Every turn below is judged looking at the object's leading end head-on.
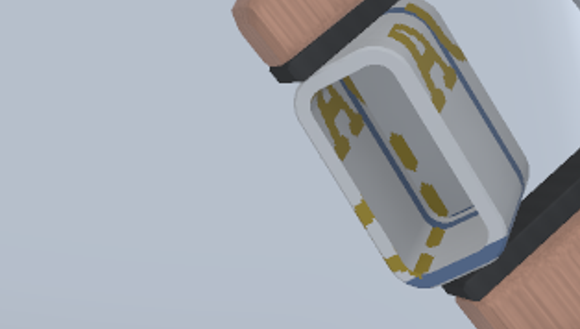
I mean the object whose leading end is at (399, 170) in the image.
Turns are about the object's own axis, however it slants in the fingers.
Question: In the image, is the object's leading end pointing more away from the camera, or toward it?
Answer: Toward
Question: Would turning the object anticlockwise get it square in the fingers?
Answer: Yes
